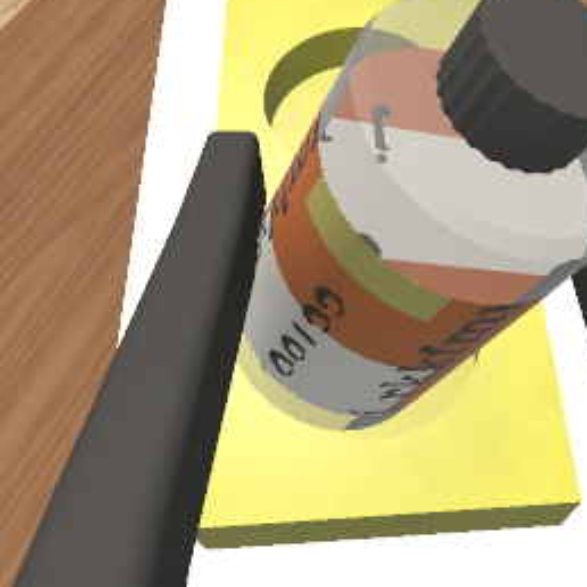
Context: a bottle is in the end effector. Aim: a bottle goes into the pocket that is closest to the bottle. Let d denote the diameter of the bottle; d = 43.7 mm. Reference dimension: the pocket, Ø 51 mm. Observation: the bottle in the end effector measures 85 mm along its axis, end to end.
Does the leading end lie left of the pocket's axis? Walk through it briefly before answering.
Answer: Leading end at (331, 320), pocket at (368, 322)
Gap along the axis ≈ 20.5 mm
Pushed straight in, it lands at (336, 358)
Its miss has a component of 34.9 px left
Scale that way ≈ 4.5 px/mm
Offset = 34.9 / 4.5 = 7.8 mm
Answer: Yes
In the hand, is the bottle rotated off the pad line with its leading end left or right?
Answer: Left
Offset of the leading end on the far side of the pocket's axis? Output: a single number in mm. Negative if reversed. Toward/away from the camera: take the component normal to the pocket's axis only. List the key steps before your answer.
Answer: Leading end at (331, 320), pocket at (368, 322)
Gap along the axis ≈ 20.5 mm
Pushed straight in, it lands at (336, 358)
Its miss has a component of 32.4 px closer to the camera
Scale that way ≈ 4.31 px/mm
Offset = 32.4 / 4.31 = 7.5 mm
Answer: -7.5
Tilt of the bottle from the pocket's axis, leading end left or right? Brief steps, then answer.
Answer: Leading end at (331, 320)
50 mm back along its center line: (437, 192)
If it were straight, that would be at (313, 184)
The difference has a component of 123.5 px right
At about 6.63 px/mm, that's 123.5 / 6.63 = 18.6 mm
Its upper end leans asin(18.6 / 50) = 22° that way, so its leading end points left
Answer: Left
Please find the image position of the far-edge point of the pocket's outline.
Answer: (359, 224)
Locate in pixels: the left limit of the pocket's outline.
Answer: (255, 333)
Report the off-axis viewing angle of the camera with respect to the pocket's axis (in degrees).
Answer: 23
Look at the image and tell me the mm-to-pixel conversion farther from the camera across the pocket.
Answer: 4.2
